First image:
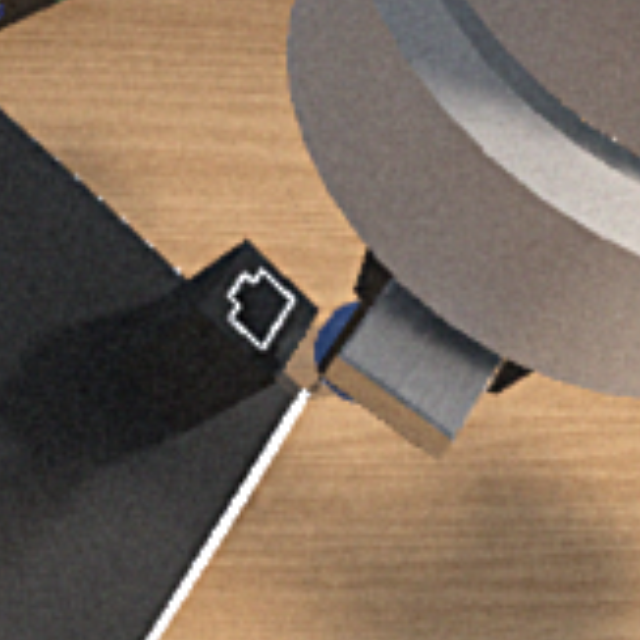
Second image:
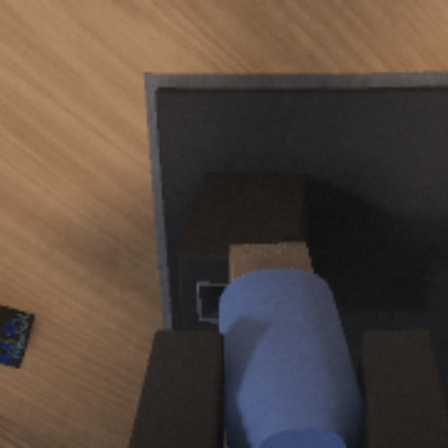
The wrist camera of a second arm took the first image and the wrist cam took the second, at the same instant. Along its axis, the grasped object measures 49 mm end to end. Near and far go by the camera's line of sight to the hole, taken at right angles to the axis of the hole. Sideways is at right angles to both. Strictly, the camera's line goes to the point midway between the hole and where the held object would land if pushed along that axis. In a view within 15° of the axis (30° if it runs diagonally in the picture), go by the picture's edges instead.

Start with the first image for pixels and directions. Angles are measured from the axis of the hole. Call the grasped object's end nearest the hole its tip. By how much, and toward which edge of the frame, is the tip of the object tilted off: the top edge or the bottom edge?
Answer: 7.4° toward the top edge
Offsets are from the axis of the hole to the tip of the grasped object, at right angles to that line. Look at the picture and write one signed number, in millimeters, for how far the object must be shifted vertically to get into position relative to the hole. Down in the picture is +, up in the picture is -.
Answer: -12 mm
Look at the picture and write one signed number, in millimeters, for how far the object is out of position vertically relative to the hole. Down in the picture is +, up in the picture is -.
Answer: +12 mm
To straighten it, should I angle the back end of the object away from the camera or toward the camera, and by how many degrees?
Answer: Away from the camera, 7.8 degrees
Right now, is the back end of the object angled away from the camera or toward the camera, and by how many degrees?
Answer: Toward the camera, 7.8 degrees
